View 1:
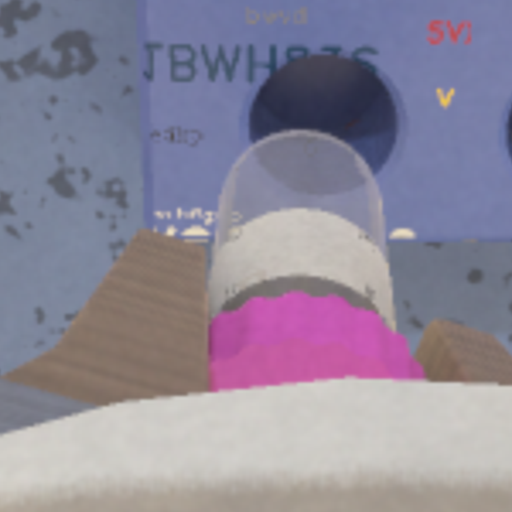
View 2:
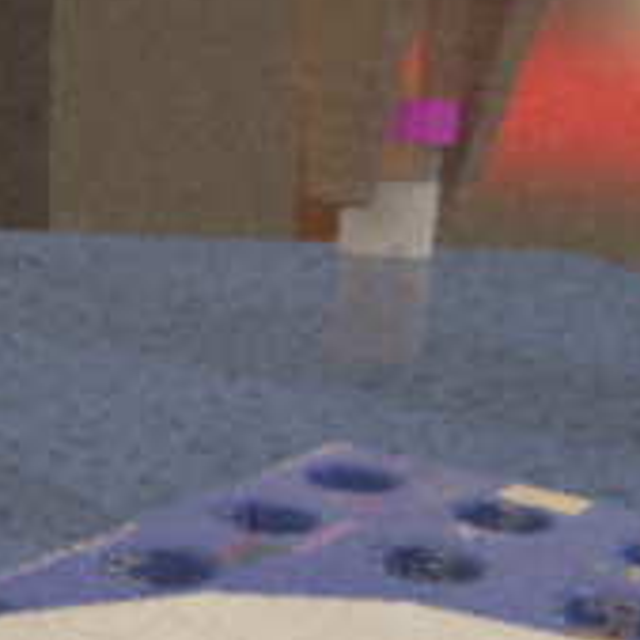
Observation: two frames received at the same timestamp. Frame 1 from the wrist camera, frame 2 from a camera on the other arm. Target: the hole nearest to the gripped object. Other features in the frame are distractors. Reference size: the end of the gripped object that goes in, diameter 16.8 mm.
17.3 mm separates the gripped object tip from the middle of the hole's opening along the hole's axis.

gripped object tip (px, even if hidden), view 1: (301, 179)
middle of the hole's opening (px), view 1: (323, 129)
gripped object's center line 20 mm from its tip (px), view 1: (300, 263)
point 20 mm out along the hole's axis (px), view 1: (329, 196)
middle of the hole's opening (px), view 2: (351, 476)
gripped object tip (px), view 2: (371, 388)
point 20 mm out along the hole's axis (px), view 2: (361, 375)
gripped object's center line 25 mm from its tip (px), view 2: (384, 255)
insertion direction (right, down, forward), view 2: [-0.06, 0.94, 0.34]
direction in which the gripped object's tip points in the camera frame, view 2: [-0.05, 0.95, 0.31]
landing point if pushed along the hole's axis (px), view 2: (362, 474)
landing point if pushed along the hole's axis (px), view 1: (298, 123)
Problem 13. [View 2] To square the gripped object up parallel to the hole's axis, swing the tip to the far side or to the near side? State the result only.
far side
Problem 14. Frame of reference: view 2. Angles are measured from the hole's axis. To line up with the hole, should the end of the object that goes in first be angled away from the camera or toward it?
away
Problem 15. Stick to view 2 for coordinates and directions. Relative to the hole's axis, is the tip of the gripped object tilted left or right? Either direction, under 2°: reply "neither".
neither
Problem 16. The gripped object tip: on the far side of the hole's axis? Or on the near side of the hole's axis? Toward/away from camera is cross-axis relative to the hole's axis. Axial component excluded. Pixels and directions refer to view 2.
far side
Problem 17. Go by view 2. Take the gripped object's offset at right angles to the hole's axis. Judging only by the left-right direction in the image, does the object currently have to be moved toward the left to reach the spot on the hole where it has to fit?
Yes
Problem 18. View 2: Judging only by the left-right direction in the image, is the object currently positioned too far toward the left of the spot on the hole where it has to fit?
No
